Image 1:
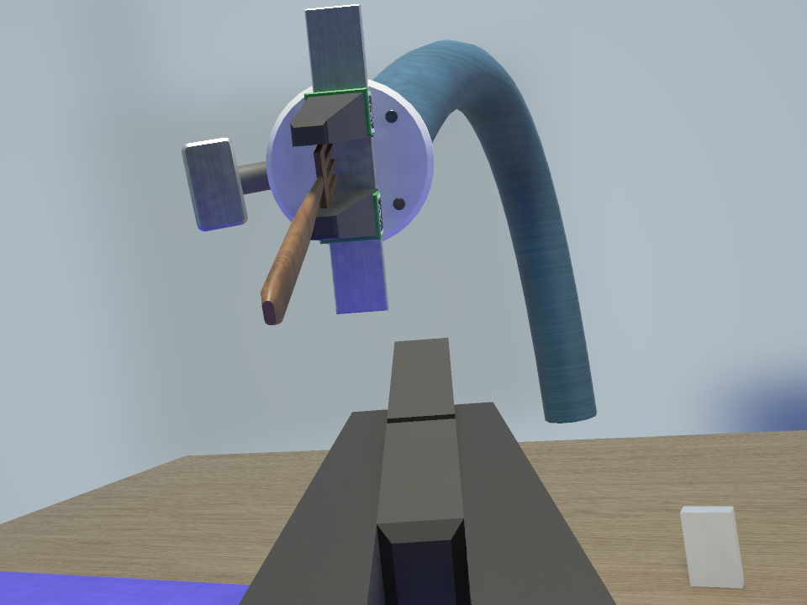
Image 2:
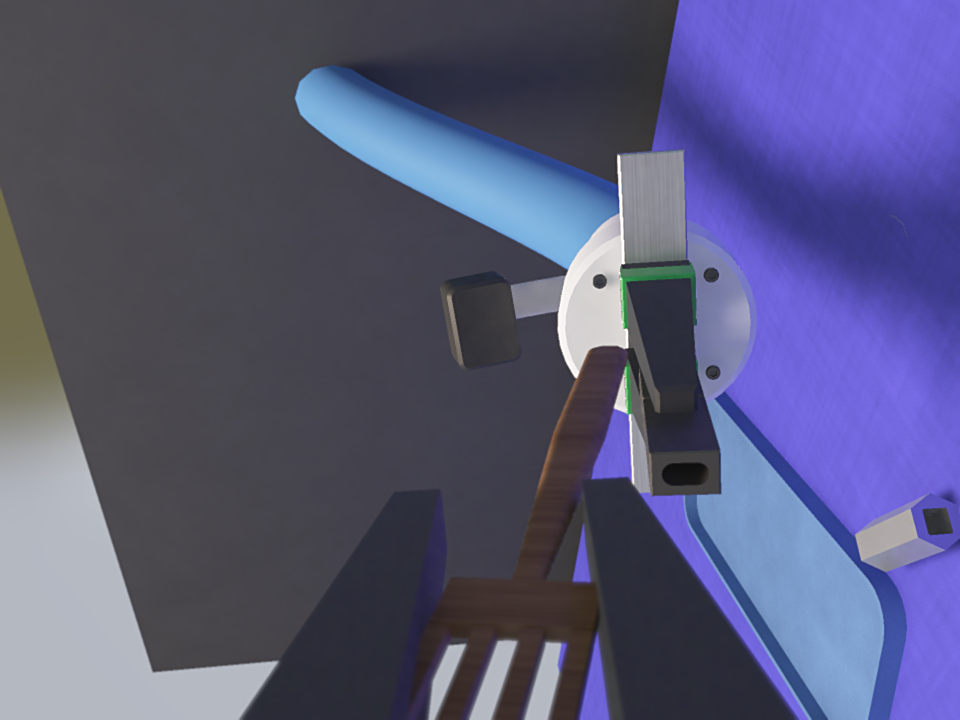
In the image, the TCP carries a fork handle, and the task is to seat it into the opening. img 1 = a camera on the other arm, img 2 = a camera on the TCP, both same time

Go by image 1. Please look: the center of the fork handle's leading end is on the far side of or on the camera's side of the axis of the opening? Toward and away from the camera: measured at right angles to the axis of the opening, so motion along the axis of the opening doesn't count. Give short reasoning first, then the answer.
Image 1: leading end at (268, 313), opening at (424, 375)
Image 2: leading end at (609, 350), opening at (685, 474)
Let g be the gap along the axis, d the offset away from image 1's camera, and s the offset to the right in image 1
s ≈ -32.7 mm
In image 1 it looks 12.2 mm out along the axis: 0.37 g - 0.89 d - 0.24 s = 12.2
In image 2 it looks -10.7 mm across the axis (right is positive): 0.98 d + 0.19 s = -10.7
Solving: g = 0.7 mm, d = -4.6 mm
=> camera's side

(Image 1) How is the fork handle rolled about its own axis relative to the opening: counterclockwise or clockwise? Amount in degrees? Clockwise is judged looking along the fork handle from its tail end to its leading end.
0 deg

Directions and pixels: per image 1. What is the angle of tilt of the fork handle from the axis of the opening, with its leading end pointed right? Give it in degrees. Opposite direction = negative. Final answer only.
+2

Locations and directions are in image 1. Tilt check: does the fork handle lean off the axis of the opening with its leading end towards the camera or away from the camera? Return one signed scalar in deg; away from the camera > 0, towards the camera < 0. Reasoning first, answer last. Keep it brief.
Leading end at (268, 313)
50 mm back along its center line: (300, 233)
If it were straight, that would be at (304, 253)
The difference has a component of 18.6 px towards the camera
At about 3.84 px/mm, that's 18.6 / 3.84 = 4.8 mm
Its tail end leans asin(4.8 / 50) = 6° that way, so its leading end points away from the camera
=> +6

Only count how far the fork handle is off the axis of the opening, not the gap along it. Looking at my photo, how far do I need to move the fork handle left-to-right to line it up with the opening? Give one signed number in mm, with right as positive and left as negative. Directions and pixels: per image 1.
+32.7 mm

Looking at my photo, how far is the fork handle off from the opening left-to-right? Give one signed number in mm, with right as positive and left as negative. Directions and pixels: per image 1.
-32.7 mm
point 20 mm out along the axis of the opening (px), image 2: (693, 514)
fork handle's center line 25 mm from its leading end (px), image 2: (596, 387)
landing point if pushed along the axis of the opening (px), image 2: (609, 350)
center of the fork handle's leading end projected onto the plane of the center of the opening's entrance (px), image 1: (268, 313)

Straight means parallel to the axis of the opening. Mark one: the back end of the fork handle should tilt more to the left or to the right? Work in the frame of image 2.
right

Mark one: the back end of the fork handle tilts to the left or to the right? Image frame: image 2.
left
